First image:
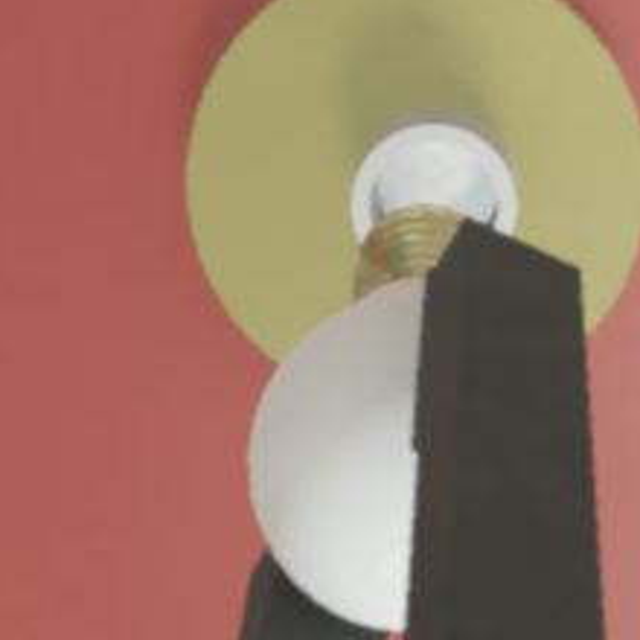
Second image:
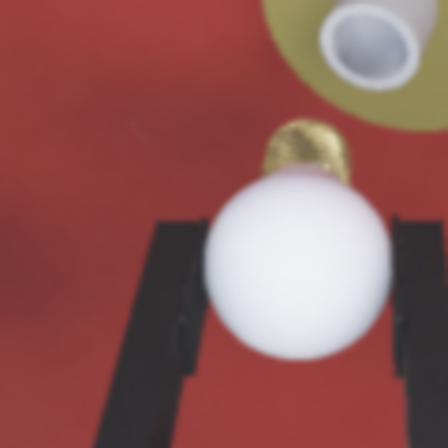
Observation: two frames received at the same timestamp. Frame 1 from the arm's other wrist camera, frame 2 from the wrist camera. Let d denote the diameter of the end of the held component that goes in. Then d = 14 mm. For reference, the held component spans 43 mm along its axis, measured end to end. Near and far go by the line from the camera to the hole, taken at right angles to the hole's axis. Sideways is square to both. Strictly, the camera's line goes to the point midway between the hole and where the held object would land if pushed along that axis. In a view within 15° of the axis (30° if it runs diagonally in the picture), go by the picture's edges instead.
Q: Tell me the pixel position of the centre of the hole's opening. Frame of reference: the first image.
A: (433, 206)
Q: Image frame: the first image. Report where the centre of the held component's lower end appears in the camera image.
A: (426, 262)
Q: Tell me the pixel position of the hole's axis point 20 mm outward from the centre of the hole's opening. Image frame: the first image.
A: (425, 242)
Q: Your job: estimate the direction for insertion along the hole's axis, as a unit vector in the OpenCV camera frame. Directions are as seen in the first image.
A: [0.02, -0.04, 1.00]
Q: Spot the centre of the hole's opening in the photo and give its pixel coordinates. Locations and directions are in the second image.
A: (369, 47)
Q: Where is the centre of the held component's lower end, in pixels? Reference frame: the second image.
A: (308, 154)
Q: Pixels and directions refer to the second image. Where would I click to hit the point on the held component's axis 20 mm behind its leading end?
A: (302, 224)
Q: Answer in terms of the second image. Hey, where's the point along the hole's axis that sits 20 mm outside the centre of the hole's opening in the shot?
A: (337, 111)
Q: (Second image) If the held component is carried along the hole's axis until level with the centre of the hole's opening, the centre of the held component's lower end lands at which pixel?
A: (364, 45)
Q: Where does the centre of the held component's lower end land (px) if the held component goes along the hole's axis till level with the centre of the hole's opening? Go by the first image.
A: (439, 200)
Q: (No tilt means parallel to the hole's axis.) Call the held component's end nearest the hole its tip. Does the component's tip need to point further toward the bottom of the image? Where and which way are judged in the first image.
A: Yes
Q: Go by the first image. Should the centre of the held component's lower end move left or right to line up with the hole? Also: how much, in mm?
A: Left, 0.7 mm
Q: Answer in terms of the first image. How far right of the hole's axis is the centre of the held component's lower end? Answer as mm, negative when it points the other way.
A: 0.7
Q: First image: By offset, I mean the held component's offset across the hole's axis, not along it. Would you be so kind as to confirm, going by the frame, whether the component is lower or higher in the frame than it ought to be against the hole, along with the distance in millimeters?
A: Higher, 0.8 mm
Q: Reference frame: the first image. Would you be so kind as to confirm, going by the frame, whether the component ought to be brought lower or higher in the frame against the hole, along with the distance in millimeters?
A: Lower, 0.8 mm
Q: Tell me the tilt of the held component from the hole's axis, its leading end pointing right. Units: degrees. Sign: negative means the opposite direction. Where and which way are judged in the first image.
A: 0
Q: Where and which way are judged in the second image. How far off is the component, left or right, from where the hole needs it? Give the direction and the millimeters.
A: 1.0 mm left
